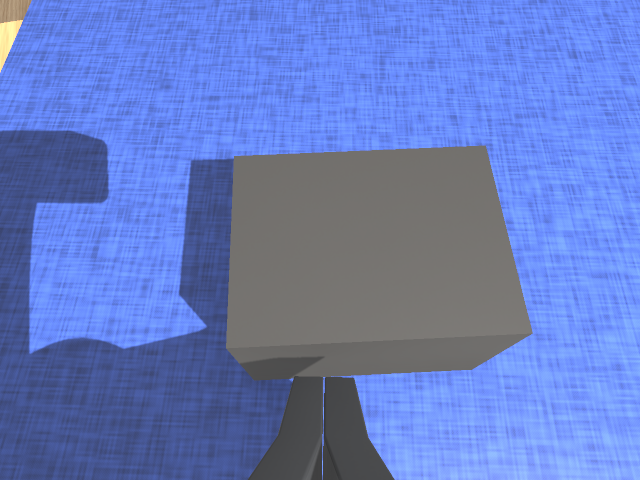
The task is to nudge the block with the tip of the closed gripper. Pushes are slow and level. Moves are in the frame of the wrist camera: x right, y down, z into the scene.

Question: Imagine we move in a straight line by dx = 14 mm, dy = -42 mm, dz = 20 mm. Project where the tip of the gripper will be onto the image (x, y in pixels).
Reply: [367, 256]

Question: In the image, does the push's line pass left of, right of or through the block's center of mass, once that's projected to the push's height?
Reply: Through it

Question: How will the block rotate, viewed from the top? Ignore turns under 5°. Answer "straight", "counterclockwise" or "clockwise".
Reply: straight

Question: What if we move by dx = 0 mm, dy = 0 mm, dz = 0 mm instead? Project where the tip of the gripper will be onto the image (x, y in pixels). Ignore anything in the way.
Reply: [323, 411]

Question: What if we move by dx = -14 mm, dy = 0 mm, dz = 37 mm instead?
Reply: [282, 373]
